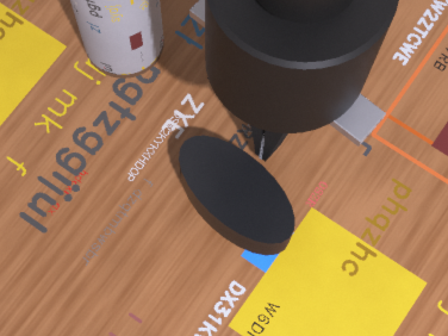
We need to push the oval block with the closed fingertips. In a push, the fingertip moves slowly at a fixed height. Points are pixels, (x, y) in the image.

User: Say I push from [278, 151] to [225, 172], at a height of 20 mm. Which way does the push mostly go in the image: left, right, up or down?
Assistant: left

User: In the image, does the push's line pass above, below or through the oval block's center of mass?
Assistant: Above it

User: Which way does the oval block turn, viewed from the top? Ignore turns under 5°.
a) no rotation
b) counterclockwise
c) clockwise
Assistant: b
